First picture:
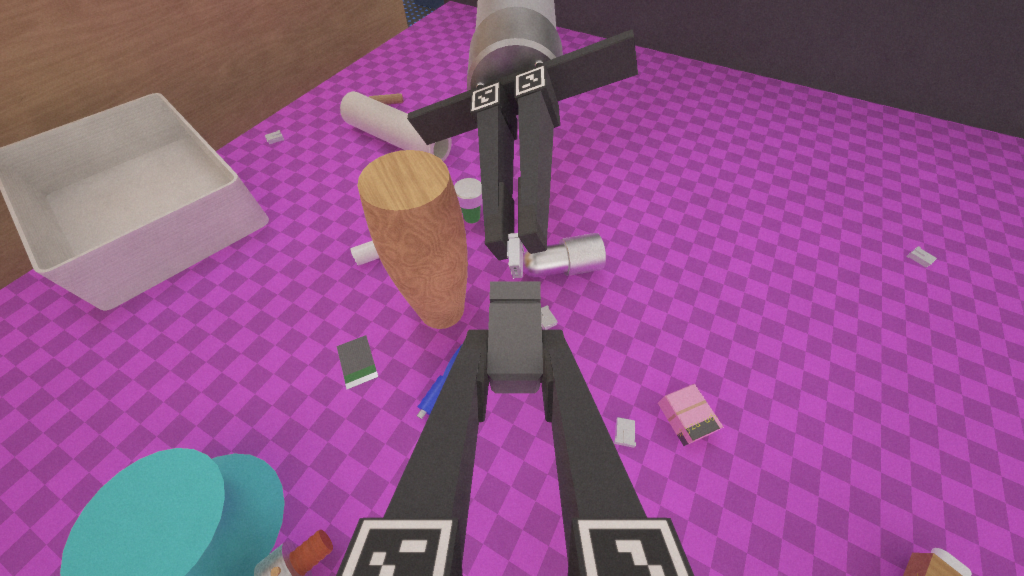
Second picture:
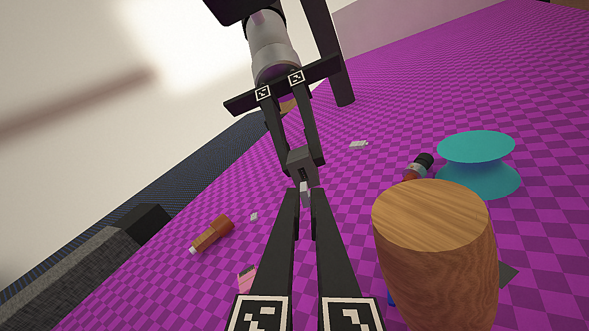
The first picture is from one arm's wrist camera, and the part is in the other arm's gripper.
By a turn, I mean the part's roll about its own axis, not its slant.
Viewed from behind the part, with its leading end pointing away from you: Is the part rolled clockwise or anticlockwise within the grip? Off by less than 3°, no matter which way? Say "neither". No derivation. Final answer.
anticlockwise
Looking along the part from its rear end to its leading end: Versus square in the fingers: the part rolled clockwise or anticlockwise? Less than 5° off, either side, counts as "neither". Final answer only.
anticlockwise
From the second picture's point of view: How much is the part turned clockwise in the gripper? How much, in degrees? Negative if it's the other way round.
-12.8
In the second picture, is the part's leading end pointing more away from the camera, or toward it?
away
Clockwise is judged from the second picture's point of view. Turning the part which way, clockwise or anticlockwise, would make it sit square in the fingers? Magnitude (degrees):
clockwise, 12.8°
